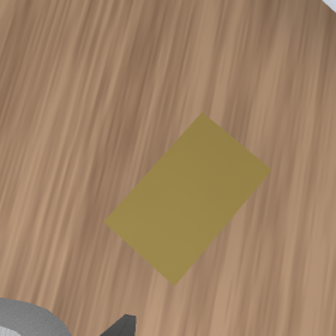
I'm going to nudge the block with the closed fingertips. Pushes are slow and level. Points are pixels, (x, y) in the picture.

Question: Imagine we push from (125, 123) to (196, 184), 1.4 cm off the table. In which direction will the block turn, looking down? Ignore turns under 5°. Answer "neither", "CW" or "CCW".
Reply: CW
